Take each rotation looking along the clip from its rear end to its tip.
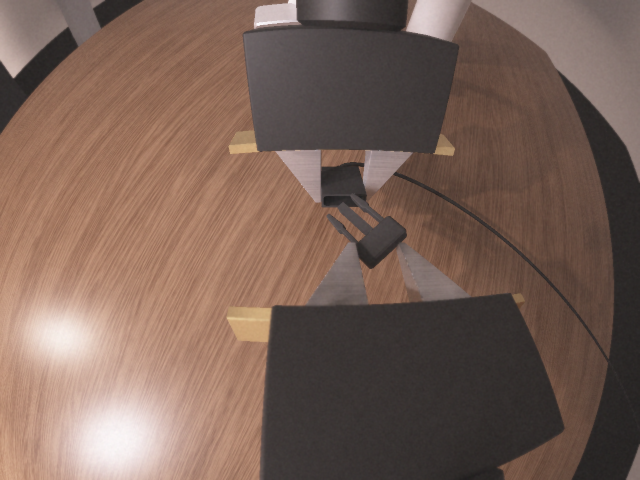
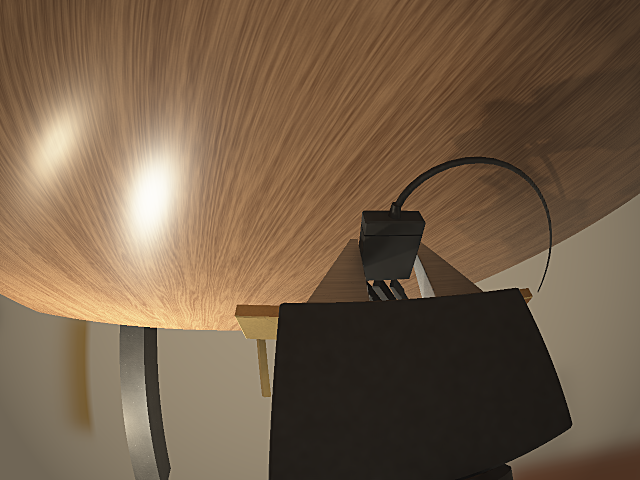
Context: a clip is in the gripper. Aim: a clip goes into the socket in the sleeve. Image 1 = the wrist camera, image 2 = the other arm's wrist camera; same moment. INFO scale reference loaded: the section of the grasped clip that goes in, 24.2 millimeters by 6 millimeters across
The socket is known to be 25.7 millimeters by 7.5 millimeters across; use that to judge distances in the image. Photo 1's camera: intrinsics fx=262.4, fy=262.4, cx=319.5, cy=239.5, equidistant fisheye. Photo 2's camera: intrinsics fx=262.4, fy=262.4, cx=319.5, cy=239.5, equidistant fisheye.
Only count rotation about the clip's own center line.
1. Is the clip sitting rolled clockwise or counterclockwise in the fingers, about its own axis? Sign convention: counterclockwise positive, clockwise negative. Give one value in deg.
27
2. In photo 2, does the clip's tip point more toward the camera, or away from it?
toward
